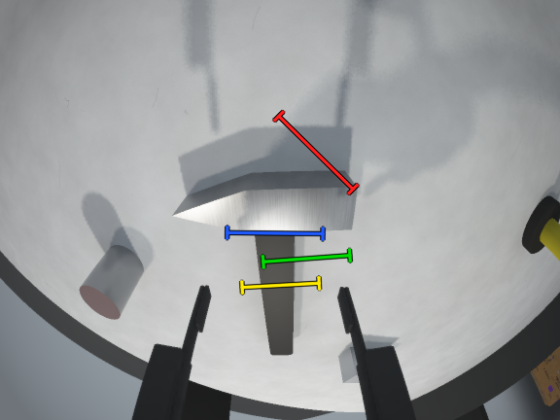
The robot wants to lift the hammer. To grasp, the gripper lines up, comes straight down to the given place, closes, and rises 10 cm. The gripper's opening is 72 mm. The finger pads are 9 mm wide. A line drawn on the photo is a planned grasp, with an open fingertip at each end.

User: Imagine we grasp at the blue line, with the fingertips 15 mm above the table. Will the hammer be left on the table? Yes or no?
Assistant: No
